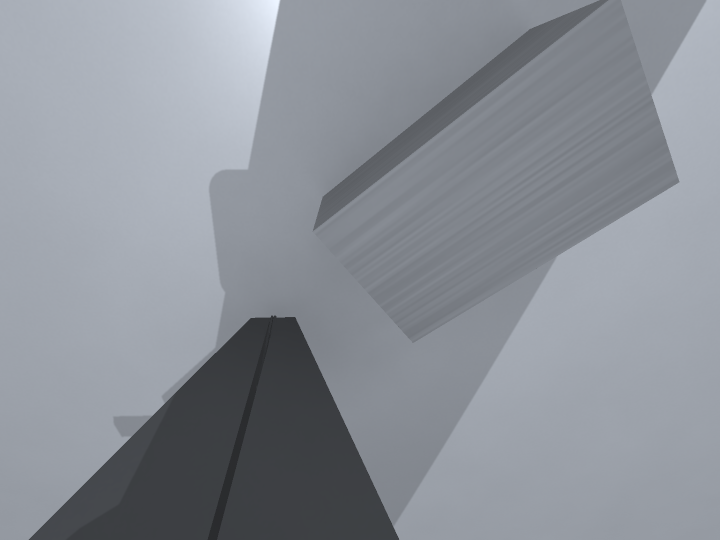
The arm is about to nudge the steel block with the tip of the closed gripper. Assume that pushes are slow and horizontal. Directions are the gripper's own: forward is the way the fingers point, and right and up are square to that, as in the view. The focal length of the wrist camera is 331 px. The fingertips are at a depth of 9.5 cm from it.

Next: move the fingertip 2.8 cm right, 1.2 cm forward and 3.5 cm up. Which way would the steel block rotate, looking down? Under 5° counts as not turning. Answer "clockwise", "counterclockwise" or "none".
clockwise

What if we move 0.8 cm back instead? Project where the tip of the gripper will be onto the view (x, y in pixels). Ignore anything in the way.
(272, 348)

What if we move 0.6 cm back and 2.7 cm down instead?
(287, 387)
